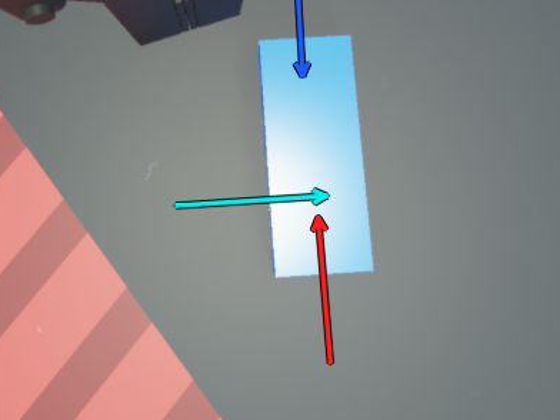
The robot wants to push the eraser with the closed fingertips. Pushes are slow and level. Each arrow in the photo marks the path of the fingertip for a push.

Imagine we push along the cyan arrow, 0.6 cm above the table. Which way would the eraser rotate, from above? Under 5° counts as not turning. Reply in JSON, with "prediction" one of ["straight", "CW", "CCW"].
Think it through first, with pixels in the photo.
The push goes from (176, 205) to (326, 196).
In the photo, it goes mostly right.
The center of mass is at (311, 154).
The push's line passes below the center of mass.
Pushing right, below the center of mass, turns it counterclockwise.
Answer: {"prediction": "CCW"}
